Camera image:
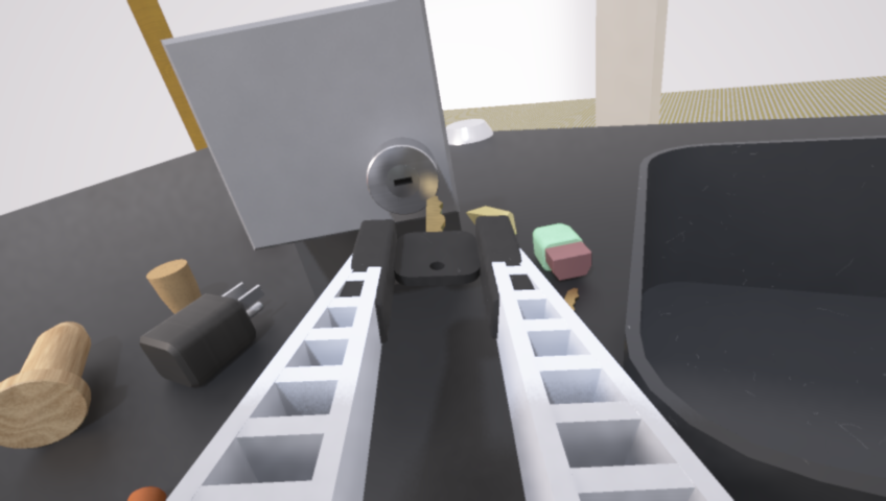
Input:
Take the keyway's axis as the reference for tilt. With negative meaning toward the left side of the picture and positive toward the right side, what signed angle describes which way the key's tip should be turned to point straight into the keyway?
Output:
-2.4°
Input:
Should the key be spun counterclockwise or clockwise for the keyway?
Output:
Counterclockwise
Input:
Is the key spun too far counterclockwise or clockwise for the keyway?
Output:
Clockwise
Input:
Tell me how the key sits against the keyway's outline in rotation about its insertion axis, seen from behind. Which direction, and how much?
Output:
Clockwise, 8.0 degrees
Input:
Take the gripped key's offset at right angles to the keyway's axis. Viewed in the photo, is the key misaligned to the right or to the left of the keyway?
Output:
Right
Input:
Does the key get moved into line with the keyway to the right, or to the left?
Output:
left
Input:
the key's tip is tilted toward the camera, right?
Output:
yes
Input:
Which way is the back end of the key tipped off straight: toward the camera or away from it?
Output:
The back end is tipped away from the camera.
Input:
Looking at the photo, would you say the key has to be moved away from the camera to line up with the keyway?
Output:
No
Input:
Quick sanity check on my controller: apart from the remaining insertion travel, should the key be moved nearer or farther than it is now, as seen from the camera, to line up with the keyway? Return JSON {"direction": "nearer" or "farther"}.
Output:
{"direction": "nearer"}
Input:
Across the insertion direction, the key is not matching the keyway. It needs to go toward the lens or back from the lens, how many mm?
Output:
Toward the lens, 6.5 mm.
